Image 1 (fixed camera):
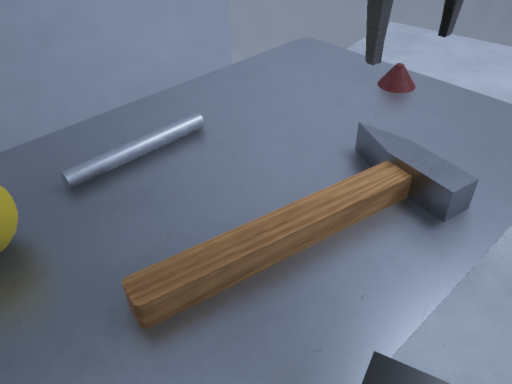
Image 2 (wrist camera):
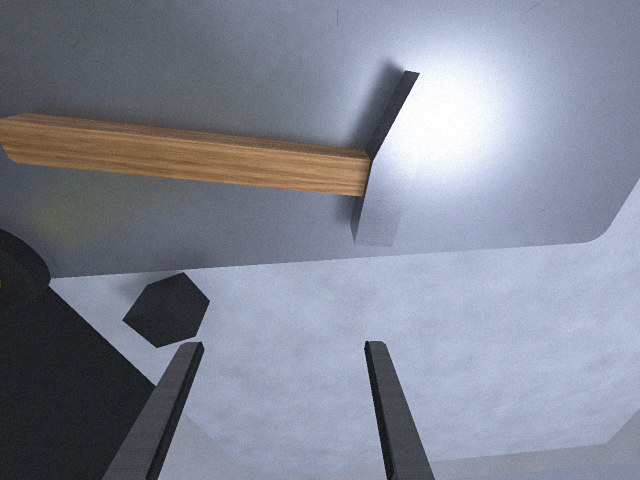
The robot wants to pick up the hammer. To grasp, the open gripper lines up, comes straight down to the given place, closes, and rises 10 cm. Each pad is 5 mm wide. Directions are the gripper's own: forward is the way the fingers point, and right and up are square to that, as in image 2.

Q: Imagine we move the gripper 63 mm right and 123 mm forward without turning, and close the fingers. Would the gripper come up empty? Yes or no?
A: No

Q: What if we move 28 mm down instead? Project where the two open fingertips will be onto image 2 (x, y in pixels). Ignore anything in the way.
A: (217, 385) and (357, 383)
